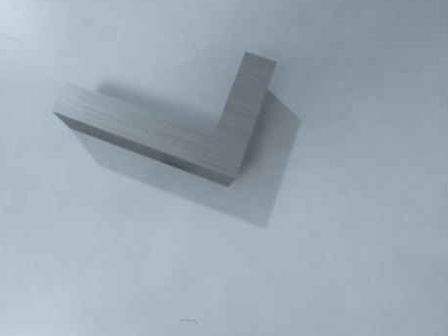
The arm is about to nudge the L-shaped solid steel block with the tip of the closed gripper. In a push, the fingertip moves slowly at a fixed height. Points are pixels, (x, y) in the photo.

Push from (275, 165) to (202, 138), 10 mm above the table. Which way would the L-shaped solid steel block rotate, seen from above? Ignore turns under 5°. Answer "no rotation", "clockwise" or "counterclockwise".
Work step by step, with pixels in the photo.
In the photo, it goes mostly left.
The center of mass is at (180, 127).
The push's line passes through the center of mass.
Pushing left, through the center of mass, slides it with almost no turn.
Answer: no rotation
